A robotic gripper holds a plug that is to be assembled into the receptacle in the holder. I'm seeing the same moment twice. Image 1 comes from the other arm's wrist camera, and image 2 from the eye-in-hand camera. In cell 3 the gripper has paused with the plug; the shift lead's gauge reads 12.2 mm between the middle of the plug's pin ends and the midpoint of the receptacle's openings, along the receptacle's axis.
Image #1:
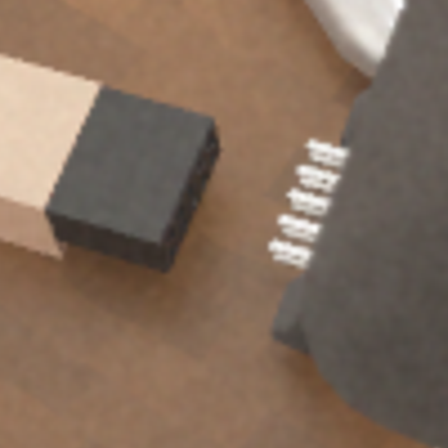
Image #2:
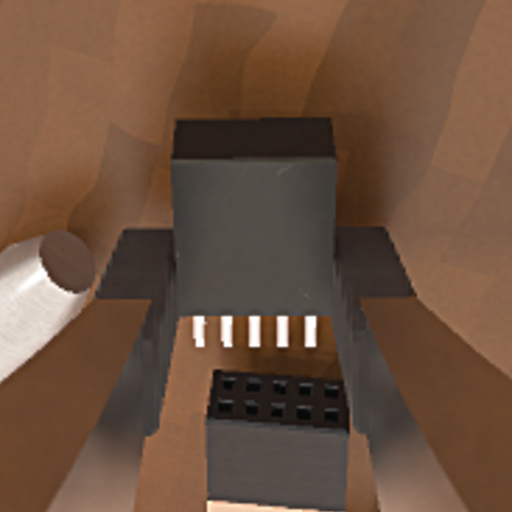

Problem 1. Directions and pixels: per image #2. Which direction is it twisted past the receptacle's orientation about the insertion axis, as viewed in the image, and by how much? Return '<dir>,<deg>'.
counterclockwise,6
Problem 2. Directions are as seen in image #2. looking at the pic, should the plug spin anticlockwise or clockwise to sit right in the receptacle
clockwise
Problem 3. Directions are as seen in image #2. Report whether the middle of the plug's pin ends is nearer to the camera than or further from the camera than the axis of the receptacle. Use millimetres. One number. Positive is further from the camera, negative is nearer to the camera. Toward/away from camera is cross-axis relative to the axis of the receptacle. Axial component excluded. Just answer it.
0.1
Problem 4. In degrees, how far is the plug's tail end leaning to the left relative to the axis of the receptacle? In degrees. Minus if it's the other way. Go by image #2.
0
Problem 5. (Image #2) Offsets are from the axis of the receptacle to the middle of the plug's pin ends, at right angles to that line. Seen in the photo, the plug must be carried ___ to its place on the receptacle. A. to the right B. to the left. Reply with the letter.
A
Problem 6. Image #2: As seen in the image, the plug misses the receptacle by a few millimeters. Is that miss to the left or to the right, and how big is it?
To the left, 3.1 mm
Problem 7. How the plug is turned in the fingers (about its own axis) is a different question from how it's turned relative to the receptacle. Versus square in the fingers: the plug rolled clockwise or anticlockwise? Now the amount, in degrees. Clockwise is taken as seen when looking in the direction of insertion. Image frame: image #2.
0 degrees
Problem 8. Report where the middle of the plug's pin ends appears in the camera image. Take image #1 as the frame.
[291, 200]
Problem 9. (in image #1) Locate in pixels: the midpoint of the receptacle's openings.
[192, 196]
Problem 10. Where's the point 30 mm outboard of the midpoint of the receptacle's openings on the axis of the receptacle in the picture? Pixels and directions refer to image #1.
[419, 261]
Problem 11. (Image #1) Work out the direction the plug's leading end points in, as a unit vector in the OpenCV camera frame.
[-0.96, -0.26, 0.14]
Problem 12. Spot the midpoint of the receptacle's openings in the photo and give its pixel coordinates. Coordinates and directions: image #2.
[278, 399]
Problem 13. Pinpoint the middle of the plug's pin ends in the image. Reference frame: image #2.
[255, 332]
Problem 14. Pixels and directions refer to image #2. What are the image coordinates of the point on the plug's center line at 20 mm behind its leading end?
[254, 210]
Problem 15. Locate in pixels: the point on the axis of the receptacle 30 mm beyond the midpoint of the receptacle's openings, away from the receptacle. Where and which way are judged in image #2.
[280, 225]
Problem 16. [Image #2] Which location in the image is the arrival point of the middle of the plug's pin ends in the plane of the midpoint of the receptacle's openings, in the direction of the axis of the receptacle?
[255, 398]
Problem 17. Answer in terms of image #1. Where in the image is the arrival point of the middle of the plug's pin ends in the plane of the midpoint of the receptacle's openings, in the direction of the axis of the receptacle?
[201, 174]
